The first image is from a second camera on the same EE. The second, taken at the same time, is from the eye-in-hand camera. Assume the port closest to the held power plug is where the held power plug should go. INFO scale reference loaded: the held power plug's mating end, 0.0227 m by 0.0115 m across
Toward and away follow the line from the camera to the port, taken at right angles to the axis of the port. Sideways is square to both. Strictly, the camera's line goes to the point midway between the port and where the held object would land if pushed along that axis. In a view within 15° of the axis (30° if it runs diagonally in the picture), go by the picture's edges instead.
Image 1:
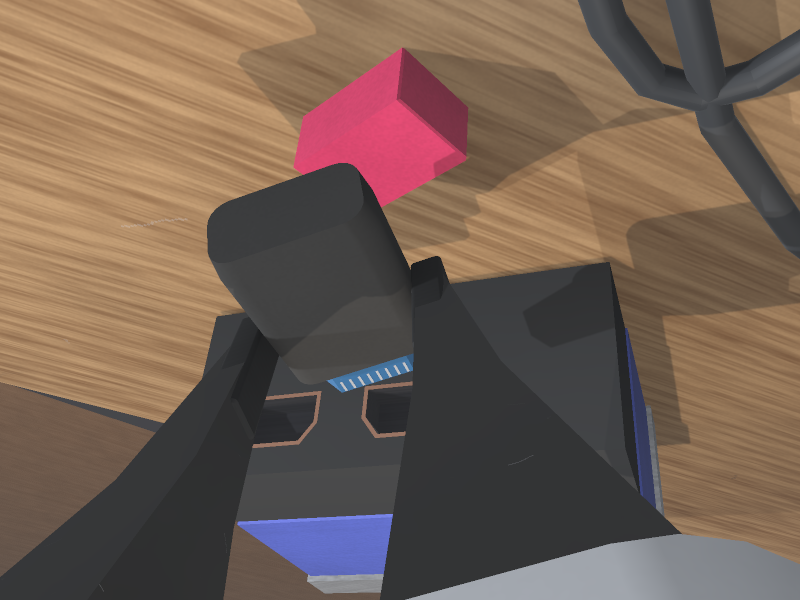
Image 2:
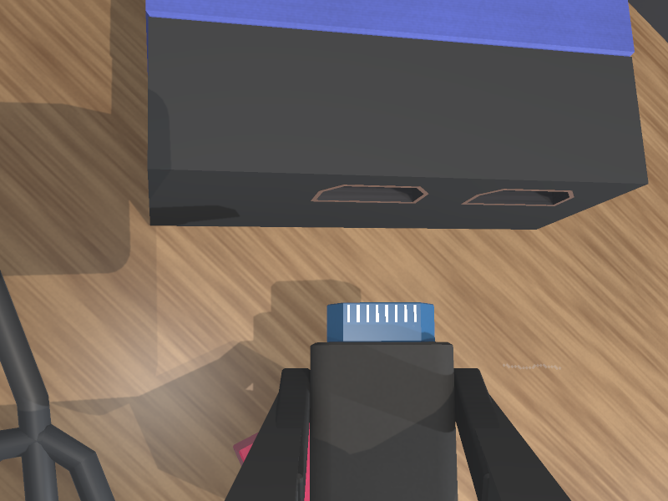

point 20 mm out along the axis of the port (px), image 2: (377, 284)
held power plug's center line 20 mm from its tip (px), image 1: (341, 306)
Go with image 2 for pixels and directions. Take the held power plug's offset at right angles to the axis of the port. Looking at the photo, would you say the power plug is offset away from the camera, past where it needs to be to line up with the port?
No
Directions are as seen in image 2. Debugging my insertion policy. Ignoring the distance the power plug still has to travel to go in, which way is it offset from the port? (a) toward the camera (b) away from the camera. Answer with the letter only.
a
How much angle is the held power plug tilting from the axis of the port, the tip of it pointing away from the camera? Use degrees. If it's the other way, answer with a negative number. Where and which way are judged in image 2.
-1
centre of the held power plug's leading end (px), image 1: (374, 359)
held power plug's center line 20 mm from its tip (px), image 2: (381, 400)
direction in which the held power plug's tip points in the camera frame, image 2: [0.00, -0.99, 0.17]
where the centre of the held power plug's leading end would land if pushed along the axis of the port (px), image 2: (373, 193)
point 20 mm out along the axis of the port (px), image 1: (382, 366)
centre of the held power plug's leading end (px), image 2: (380, 304)
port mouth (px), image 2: (372, 194)
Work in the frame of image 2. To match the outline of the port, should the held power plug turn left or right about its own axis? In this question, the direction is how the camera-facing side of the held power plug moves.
right
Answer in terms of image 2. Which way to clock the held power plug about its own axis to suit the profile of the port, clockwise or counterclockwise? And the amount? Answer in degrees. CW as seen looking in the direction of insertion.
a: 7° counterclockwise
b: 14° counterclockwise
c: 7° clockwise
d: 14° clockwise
d
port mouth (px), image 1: (411, 407)
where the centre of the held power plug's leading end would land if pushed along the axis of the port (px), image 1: (411, 411)
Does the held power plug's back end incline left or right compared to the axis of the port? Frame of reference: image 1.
right
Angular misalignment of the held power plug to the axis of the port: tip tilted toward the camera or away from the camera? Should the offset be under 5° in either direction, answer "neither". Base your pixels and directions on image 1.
neither
